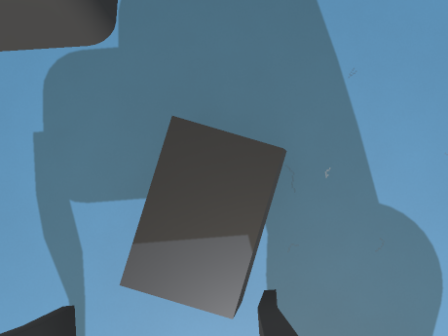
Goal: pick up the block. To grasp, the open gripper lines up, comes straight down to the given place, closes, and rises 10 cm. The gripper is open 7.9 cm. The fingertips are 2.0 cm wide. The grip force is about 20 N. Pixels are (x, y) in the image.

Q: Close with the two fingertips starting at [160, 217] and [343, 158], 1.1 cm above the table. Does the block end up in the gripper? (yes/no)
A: no
